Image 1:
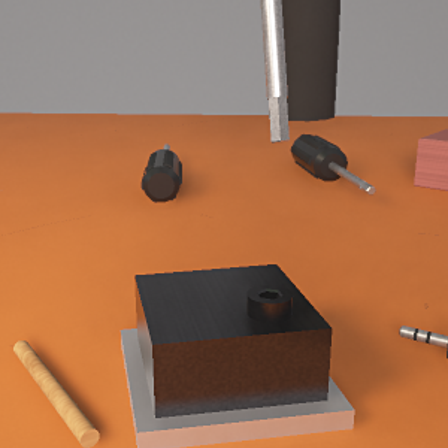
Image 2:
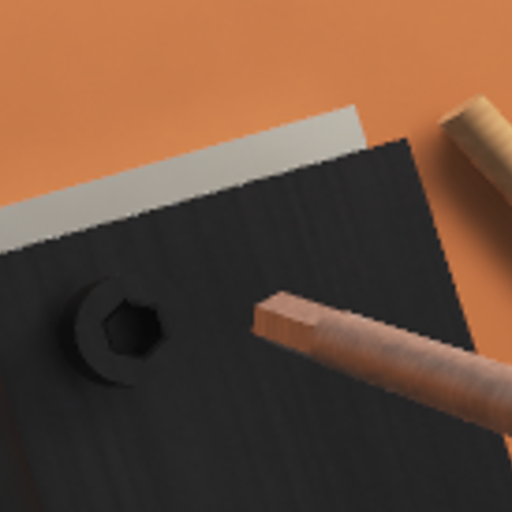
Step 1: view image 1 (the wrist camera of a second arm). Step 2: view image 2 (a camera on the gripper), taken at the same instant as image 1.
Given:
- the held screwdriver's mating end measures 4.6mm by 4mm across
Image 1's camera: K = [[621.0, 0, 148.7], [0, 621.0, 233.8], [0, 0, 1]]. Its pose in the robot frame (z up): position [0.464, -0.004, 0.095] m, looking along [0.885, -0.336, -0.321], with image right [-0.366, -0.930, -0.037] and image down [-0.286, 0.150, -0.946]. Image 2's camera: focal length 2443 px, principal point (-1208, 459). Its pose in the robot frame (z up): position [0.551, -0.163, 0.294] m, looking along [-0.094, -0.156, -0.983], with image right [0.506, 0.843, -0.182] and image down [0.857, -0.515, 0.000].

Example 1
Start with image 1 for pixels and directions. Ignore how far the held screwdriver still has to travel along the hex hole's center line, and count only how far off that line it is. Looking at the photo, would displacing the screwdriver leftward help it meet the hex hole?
Yes
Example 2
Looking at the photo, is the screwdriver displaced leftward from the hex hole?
No
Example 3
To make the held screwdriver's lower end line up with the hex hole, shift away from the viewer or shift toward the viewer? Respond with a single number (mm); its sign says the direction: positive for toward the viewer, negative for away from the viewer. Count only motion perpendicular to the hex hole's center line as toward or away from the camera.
+1
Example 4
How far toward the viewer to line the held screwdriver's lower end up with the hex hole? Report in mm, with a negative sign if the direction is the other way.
+1
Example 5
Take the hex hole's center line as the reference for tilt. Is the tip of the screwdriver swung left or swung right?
It's swung right.
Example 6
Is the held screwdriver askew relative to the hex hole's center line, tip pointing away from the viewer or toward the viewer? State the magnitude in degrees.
13 deg toward
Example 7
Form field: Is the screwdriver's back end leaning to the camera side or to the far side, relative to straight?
The back end leans 13° to the far side.
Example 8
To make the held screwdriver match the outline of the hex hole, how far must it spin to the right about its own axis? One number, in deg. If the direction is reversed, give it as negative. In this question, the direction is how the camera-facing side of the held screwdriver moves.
+16
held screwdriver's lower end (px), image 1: (280, 142)
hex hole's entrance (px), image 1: (269, 293)
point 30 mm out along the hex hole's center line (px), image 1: (273, 175)
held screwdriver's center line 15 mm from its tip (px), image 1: (275, 75)
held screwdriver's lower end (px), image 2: (277, 318)
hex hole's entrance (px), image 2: (136, 328)
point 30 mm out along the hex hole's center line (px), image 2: (259, 310)
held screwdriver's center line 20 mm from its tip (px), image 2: (407, 364)
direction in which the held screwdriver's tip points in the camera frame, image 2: [0.09, -0.23, 0.97]
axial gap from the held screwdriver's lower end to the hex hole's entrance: 38 mm
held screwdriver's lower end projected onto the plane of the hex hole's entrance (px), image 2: (120, 339)
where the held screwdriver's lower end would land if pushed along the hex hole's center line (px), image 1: (275, 292)
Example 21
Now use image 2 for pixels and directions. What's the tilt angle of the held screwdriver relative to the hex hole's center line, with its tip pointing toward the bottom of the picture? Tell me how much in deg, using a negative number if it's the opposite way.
-14
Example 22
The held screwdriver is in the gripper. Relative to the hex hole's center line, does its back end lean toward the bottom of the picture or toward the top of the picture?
down
